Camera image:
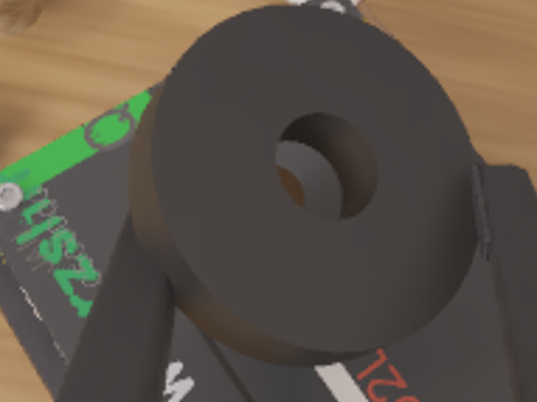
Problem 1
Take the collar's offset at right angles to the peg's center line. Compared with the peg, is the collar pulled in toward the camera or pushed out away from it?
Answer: Pulled in
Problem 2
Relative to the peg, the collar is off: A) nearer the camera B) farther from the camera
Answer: A
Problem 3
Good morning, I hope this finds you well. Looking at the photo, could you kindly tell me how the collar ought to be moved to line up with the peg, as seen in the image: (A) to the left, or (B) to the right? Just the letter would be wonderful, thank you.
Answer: A
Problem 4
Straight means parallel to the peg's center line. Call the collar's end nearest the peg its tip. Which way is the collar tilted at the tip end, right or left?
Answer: Left
